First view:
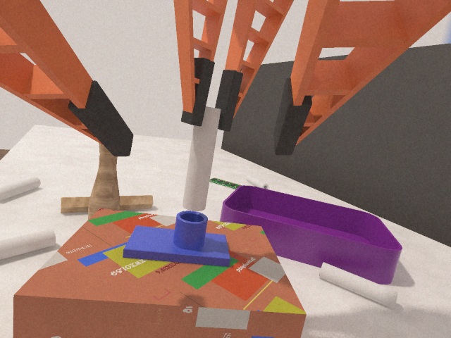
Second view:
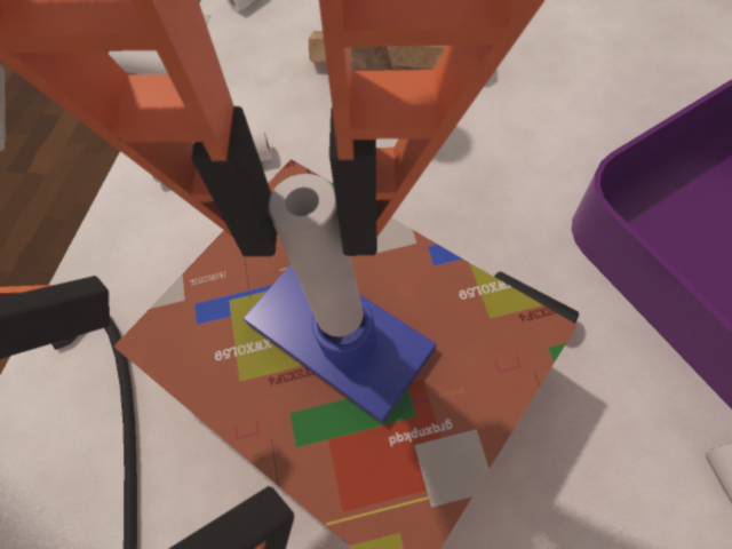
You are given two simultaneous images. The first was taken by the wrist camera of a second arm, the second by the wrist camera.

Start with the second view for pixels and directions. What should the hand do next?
It's lined up and straight, so push it straight in.
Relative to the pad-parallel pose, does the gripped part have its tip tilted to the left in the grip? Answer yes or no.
No
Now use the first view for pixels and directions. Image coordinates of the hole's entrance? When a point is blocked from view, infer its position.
(192, 216)
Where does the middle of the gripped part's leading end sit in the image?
(193, 206)
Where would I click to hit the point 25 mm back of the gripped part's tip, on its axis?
(199, 168)
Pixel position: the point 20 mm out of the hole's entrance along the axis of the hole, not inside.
(196, 186)
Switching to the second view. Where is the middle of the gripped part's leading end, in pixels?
(339, 314)
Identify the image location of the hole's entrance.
(342, 321)
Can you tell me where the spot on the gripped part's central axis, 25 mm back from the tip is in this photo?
(328, 279)
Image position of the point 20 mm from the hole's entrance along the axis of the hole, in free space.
(334, 296)
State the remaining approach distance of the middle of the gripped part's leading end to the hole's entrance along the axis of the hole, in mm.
6.6 mm
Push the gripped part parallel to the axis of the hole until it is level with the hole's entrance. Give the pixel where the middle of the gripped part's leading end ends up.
(342, 322)
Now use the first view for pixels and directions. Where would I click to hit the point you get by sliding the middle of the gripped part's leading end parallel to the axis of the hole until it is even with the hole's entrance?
(192, 216)
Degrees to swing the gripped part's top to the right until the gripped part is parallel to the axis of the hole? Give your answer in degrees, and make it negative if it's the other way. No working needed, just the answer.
0
